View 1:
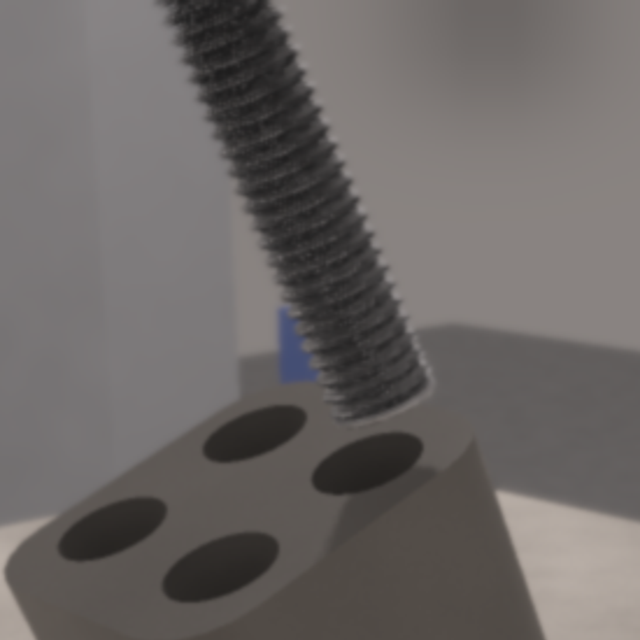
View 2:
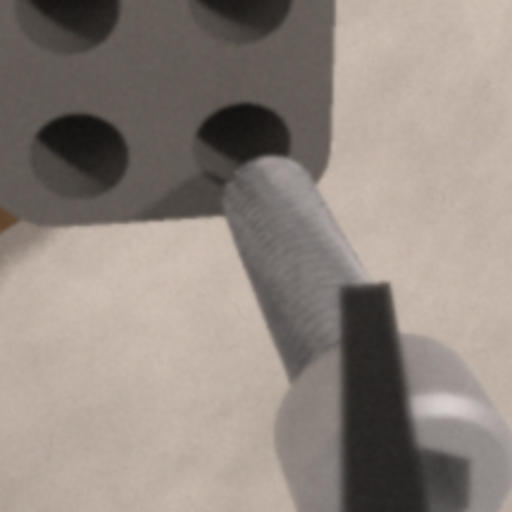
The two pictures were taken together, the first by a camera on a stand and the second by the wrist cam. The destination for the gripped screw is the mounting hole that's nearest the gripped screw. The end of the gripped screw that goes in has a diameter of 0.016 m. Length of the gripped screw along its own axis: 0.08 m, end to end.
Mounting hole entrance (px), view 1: (367, 463)
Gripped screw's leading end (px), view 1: (386, 405)
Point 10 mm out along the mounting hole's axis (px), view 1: (344, 403)
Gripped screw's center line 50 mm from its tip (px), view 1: (242, 61)
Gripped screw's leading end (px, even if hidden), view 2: (267, 197)
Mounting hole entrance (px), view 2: (242, 146)
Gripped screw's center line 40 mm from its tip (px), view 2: (325, 316)
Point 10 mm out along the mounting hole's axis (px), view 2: (250, 177)
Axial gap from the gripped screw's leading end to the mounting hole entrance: 8.7 mm
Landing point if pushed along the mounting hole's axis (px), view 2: (260, 170)
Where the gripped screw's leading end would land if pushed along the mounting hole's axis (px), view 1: (405, 457)
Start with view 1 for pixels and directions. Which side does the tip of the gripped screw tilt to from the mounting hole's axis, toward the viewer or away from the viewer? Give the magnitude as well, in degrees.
Toward, 8°
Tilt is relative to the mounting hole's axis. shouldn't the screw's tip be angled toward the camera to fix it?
no
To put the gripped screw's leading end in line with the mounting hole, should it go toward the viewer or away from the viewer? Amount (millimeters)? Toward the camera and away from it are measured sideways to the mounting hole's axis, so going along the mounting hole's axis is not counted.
Away, 2.7 mm
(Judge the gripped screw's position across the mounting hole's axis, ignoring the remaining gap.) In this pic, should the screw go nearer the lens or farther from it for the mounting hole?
Farther
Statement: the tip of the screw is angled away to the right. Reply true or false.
true
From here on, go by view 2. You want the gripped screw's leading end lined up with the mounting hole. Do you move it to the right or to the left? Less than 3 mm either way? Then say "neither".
neither
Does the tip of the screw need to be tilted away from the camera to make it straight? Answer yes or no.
no
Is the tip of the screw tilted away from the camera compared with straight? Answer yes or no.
yes
